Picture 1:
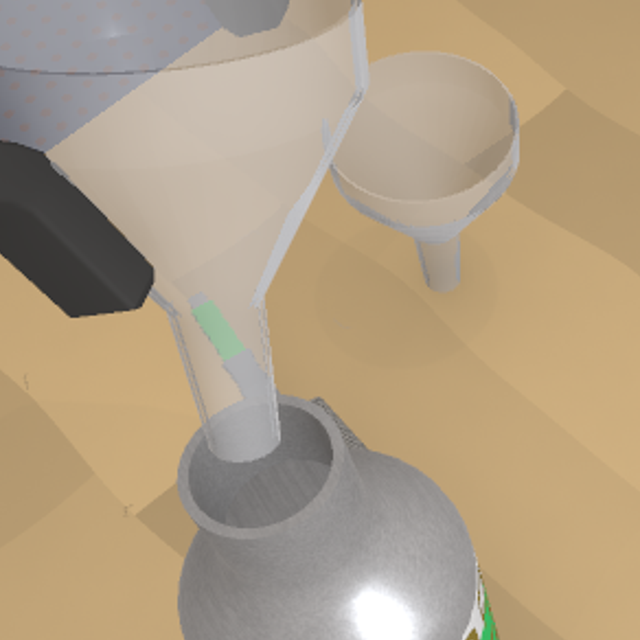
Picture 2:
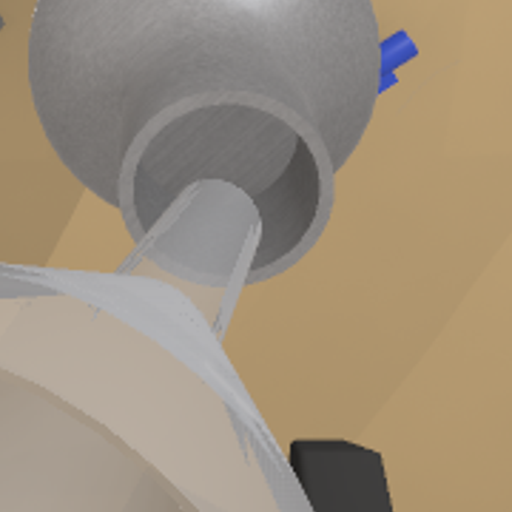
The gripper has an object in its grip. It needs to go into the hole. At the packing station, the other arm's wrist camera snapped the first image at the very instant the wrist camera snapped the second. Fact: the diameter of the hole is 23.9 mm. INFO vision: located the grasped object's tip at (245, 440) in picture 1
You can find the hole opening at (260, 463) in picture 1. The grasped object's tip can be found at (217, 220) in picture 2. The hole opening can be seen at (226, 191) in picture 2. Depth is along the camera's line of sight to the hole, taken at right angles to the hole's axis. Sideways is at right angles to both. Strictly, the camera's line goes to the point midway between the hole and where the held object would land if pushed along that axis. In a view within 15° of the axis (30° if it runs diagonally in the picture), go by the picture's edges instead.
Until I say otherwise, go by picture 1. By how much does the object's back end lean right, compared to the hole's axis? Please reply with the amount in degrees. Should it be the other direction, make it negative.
14
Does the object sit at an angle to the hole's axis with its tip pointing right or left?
left
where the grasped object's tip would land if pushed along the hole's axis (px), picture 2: (214, 203)
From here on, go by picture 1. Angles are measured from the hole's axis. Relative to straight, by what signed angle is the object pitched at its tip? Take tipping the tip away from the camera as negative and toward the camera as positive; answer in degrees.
+15°
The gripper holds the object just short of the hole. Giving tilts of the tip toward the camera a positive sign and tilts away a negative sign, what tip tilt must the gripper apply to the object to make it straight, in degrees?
-15°
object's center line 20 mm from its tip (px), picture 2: (166, 307)
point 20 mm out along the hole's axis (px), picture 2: (242, 279)
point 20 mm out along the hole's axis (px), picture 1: (219, 392)
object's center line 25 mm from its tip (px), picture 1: (215, 303)
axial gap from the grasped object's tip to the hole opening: 4.4 mm
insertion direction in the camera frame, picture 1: [0.08, 0.51, 0.86]
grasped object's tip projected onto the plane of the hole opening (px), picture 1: (253, 455)
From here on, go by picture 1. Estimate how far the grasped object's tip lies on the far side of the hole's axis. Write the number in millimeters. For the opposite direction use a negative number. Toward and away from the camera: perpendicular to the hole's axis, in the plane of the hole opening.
2.2
